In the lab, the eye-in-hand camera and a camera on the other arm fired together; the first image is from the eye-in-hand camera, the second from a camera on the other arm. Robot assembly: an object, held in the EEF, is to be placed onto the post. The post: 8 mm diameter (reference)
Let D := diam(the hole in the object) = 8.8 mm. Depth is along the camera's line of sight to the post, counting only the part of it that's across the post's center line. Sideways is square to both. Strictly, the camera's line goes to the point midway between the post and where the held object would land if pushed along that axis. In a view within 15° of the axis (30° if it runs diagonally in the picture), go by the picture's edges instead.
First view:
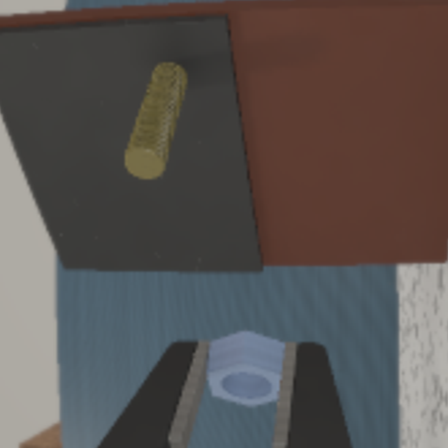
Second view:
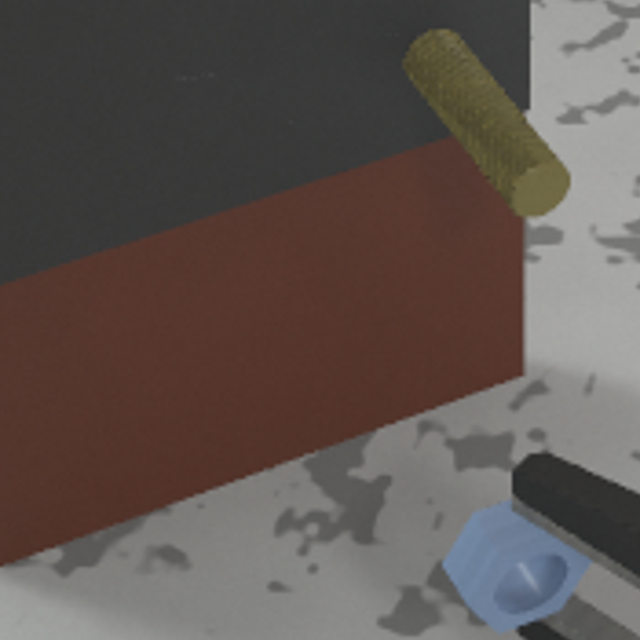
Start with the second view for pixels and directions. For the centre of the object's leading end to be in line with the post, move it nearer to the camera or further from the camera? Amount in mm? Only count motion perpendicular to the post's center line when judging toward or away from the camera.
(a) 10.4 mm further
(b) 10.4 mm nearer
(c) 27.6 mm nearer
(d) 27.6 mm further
b
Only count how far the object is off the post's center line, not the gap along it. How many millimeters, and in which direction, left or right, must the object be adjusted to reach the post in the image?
26.1 mm, right
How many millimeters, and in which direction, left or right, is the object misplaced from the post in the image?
26.1 mm, left
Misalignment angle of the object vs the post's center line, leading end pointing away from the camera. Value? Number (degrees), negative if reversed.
0
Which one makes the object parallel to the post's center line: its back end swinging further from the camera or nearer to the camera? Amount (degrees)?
0°
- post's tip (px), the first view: (143, 164)
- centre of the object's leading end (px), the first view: (249, 352)
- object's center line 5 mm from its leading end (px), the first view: (247, 376)
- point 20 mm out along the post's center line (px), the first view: (121, 244)
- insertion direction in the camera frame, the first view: [0.01, -0.64, 0.76]
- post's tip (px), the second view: (541, 192)
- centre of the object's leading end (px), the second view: (502, 539)
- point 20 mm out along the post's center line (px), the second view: (628, 301)
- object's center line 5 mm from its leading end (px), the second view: (523, 572)
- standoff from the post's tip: 28.2 mm
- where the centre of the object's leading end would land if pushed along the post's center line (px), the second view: (392, 373)
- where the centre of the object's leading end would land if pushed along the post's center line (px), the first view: (261, 235)
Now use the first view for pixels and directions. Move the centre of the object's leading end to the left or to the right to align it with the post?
left
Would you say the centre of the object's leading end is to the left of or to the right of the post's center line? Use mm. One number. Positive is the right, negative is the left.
24.8
